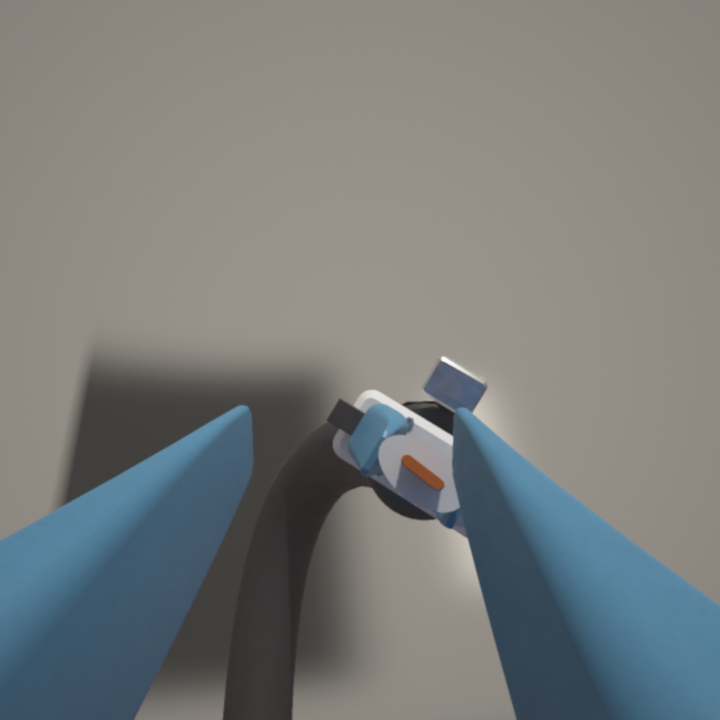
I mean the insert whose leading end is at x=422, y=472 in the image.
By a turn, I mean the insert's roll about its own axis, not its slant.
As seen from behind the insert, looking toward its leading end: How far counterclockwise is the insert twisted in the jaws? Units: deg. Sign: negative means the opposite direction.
6
